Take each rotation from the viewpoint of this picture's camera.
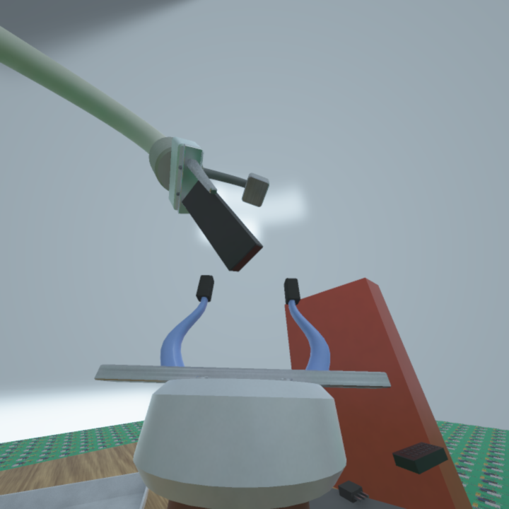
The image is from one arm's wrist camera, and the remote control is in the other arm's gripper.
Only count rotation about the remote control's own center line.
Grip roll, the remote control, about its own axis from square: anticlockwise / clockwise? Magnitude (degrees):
28 degrees clockwise

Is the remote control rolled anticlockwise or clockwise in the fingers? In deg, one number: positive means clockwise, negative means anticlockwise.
28
